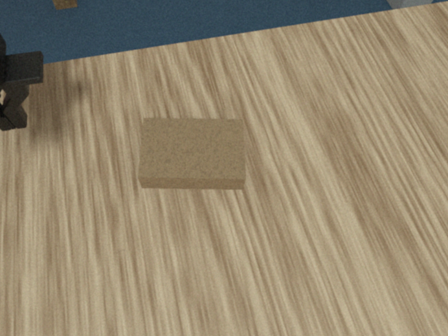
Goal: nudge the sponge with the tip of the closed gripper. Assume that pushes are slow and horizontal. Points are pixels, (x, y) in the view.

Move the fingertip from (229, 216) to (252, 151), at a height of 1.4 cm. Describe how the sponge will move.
It slides, and turns counterclockwise by about 30° (seen from above).
